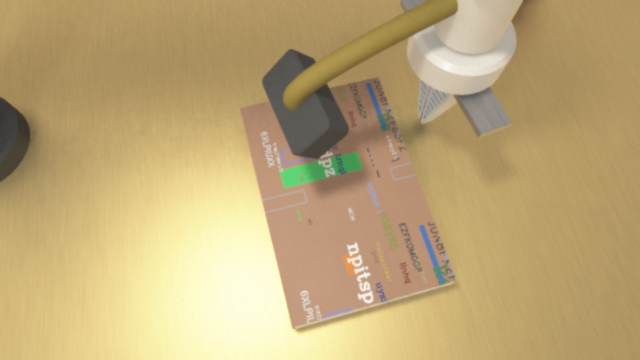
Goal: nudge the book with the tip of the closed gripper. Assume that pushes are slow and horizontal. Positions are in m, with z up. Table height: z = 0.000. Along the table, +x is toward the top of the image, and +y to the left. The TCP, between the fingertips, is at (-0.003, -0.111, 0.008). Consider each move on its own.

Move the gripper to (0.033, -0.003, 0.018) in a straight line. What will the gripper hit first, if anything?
The book

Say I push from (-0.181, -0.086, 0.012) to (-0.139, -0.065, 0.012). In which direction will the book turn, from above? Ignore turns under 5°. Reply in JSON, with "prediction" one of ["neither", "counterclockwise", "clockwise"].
{"prediction": "neither"}

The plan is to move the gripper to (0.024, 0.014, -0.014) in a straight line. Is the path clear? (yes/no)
no

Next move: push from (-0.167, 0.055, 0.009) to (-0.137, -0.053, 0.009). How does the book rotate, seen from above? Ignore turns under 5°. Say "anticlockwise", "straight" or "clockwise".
anticlockwise

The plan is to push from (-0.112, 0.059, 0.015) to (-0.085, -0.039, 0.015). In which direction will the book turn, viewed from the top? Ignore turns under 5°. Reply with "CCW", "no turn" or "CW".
CCW
